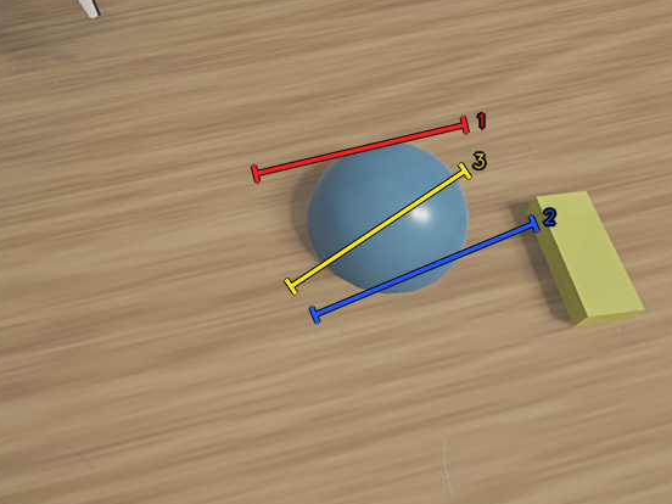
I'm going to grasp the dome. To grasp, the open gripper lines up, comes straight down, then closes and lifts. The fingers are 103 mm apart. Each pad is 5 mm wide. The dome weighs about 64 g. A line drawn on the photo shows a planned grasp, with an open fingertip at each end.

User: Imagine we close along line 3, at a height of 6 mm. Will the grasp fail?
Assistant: No
